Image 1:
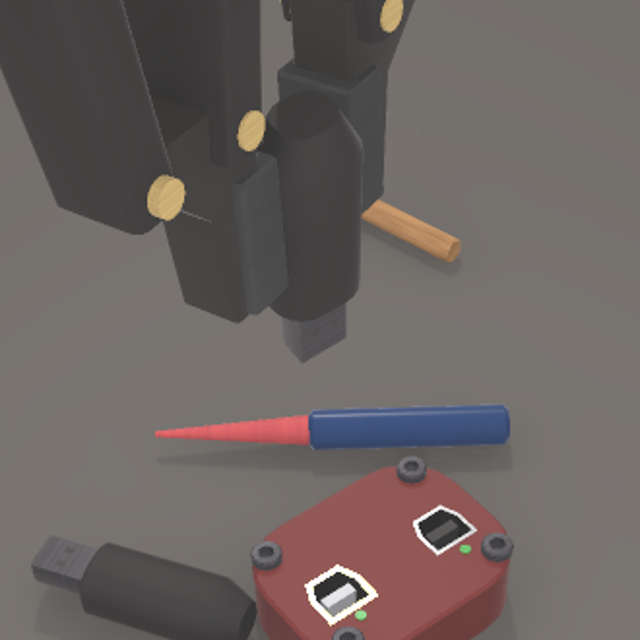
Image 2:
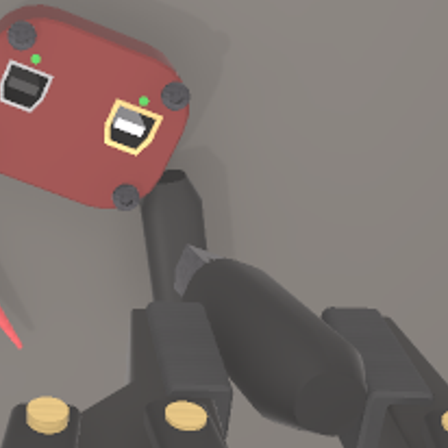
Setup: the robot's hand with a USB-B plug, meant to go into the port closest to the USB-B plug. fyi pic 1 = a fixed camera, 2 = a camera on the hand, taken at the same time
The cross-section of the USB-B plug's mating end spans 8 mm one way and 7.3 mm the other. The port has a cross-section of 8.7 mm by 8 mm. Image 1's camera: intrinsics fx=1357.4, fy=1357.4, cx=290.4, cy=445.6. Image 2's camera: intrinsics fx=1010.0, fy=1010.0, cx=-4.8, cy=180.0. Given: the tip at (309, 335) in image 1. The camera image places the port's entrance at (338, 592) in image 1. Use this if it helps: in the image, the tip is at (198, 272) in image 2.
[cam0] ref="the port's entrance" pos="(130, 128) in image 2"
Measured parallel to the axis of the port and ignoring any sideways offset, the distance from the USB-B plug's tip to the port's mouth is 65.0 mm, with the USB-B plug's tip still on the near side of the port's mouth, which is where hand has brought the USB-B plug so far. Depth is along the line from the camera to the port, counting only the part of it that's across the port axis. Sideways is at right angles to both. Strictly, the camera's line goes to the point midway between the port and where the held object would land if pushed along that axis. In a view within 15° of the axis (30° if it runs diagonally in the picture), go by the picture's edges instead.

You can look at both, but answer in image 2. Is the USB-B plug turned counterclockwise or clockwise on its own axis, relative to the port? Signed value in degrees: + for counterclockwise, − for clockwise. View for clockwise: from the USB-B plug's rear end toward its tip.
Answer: -1
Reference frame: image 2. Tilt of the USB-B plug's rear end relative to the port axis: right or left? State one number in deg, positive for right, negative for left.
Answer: 11
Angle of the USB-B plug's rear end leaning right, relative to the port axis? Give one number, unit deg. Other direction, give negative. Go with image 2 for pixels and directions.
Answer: 11
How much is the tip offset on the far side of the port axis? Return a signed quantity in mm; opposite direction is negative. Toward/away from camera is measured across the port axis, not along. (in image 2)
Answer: 2.0
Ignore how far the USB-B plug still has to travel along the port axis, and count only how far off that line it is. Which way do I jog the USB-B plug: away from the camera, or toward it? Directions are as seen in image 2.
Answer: toward
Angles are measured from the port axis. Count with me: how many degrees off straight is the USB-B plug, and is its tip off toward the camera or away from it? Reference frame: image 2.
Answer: 3 degrees, away from the camera.
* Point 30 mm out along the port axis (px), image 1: (332, 483)
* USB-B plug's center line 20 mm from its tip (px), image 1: (307, 246)
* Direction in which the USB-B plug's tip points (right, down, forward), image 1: [0.03, 0.54, 0.84]
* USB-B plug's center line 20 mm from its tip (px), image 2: (248, 322)
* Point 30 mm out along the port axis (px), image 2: (149, 181)
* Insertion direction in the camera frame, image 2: [0.00, -0.38, 0.93]
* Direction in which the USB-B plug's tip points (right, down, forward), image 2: [-0.15, -0.26, 0.96]
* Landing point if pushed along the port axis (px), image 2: (143, 132)
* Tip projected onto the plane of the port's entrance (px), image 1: (325, 601)
